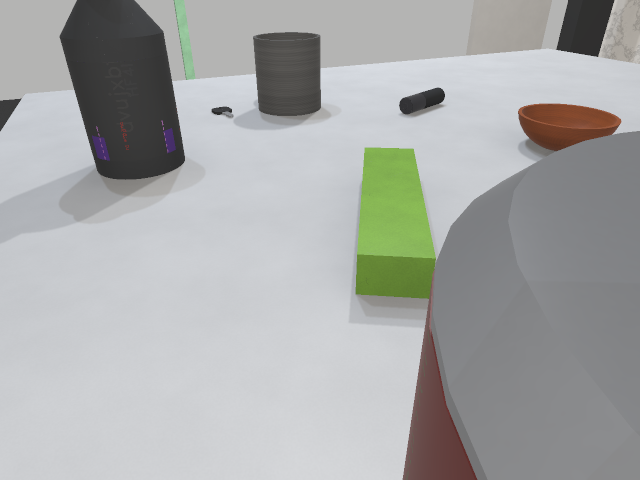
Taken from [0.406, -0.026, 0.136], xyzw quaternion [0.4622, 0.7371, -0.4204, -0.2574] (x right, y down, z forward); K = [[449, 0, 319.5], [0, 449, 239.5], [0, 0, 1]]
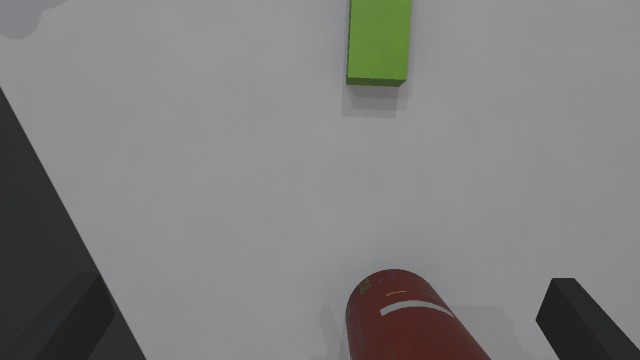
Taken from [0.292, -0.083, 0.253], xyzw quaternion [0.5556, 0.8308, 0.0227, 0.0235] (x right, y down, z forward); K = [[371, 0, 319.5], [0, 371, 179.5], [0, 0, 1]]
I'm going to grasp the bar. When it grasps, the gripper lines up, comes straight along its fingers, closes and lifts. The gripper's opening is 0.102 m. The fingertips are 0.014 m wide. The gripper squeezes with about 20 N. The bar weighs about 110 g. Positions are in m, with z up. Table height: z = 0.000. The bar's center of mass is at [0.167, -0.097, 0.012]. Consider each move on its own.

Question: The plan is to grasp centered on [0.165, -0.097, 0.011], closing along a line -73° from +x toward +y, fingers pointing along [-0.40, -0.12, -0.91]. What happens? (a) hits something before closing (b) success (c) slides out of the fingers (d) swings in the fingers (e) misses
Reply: b

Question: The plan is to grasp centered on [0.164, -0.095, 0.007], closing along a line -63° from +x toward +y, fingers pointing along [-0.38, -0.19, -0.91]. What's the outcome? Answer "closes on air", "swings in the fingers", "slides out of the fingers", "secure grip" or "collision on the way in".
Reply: secure grip

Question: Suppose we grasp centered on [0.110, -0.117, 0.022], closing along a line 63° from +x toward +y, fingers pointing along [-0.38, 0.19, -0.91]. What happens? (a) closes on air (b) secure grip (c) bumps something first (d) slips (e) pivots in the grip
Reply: d

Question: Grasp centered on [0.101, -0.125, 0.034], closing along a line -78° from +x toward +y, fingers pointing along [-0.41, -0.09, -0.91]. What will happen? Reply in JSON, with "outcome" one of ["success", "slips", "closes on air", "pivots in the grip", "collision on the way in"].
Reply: {"outcome": "closes on air"}

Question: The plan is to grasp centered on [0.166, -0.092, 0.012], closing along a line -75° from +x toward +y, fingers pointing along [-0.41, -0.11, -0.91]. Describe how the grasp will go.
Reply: It's held firmly, and lifts cleanly.

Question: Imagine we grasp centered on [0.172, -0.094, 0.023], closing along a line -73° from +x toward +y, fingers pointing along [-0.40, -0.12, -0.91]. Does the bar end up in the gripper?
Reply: Yes.

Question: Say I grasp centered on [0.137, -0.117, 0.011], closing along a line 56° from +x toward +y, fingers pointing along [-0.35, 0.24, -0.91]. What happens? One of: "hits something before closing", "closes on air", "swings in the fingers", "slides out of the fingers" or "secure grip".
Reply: hits something before closing
